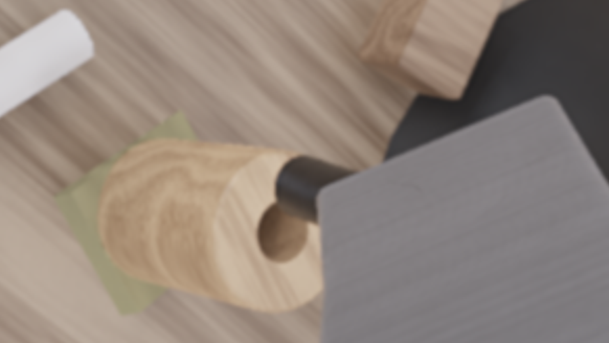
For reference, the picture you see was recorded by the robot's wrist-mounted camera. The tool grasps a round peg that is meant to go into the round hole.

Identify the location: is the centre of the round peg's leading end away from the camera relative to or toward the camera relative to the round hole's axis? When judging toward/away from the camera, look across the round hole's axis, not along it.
toward
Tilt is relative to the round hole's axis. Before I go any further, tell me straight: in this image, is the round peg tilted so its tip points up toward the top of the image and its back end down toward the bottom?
Yes
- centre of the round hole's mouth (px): (282, 231)
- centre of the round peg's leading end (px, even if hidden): (297, 184)
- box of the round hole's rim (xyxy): [256, 198, 308, 263]
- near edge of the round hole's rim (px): (256, 227)
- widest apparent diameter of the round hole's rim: 65 px
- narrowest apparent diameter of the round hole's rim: 51 px
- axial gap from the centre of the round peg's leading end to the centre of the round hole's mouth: 7.9 mm
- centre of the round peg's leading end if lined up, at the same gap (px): (322, 238)
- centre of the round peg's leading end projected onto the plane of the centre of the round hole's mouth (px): (258, 179)
